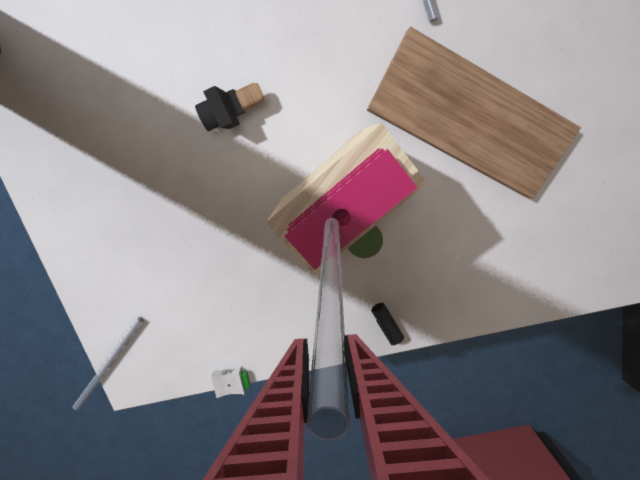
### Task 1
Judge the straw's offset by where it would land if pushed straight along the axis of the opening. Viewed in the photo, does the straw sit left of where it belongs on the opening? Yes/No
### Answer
Yes
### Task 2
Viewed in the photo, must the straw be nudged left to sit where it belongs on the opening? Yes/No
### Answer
No
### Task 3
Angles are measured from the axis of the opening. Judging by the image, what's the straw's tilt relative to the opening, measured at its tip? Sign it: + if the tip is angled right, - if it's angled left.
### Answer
2°
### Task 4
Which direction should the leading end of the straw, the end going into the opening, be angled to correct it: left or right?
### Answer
left
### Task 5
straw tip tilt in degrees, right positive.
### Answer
2
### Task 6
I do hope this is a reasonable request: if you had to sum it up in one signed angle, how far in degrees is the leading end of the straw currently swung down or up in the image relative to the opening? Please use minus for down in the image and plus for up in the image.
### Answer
+2°
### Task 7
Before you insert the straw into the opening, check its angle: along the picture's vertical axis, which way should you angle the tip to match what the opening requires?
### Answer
Down
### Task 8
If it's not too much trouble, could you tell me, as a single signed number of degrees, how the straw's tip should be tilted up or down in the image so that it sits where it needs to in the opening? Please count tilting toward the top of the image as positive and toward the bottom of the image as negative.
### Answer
-2°
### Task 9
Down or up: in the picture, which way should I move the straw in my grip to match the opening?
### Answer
up
